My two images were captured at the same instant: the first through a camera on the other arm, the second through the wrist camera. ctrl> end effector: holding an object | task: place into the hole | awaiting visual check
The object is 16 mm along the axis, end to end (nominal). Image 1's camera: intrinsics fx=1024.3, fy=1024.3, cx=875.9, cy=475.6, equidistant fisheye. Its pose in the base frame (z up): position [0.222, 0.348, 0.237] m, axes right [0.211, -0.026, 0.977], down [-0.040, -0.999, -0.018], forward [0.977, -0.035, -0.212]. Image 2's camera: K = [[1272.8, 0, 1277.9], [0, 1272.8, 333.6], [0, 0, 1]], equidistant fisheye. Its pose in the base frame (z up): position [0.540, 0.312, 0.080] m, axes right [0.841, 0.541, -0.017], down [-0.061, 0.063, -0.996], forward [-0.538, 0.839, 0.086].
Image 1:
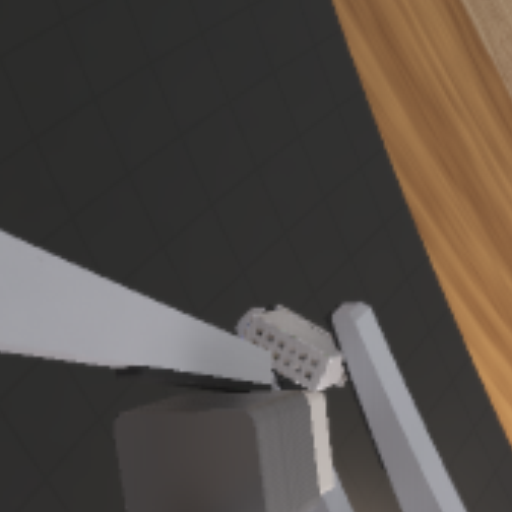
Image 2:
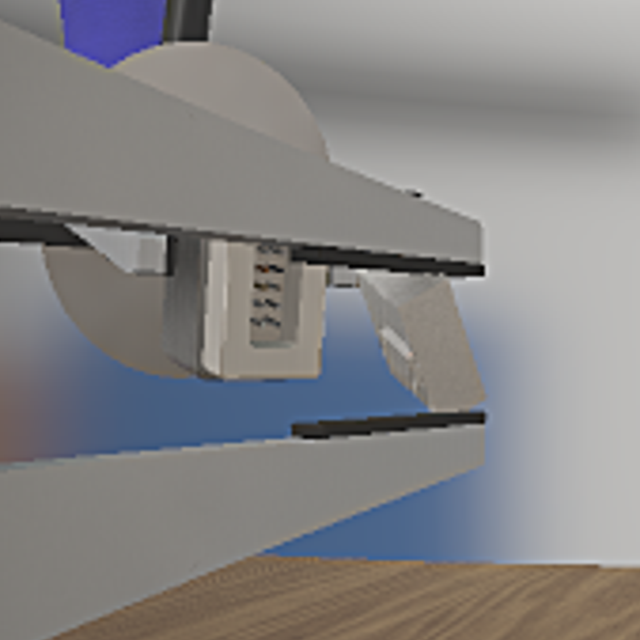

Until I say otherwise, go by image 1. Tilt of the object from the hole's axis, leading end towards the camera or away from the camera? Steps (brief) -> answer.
Leading end at (283, 353)
10 mm back along its center line: (300, 348)
If it were straight, that would be at (310, 346)
The difference has a component of 9.4 px away from the camera
At about 4.26 px/mm, that's 9.4 / 4.26 = 2.2 mm
Its back end leans asin(2.2 / 10) = 13° that way, so its leading end points towards the camera
Answer: towards
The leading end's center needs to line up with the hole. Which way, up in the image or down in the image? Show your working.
Leading end at (283, 353), hole at (266, 441)
Gap along the axis ≈ 11.8 mm
Pushed straight in, it lands at (249, 362)
Its miss has a component of 79.8 px up in the image
Scale that way ≈ 5.74 px/mm
Offset = 79.8 / 5.74 = 13.9 mm
Answer: down
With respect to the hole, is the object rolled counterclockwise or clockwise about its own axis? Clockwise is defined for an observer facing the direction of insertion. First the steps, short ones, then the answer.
Across its leading end, its midline runs from (275, 371) to (292, 335)
Matched to the hole, that would run from (285, 373) to (282, 332)
So it's rolled about 31° counterclockwise
Answer: counterclockwise
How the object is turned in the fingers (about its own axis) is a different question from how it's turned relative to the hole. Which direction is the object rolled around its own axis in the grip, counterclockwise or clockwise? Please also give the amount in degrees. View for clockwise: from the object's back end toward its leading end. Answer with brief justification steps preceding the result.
Across its leading end, its midline runs from (275, 371) to (292, 335)
Square in the fingers, that would run from (285, 373) to (282, 332)
So it's rolled about 31° counterclockwise
Answer: 31° counterclockwise
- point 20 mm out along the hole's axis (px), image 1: (321, 418)
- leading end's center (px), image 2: (393, 309)
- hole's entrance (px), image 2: (277, 281)
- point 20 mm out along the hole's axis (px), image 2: (335, 301)
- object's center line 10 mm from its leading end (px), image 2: (423, 336)
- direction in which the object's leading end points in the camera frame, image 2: [-0.86, -0.37, 0.36]
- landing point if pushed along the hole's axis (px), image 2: (357, 297)
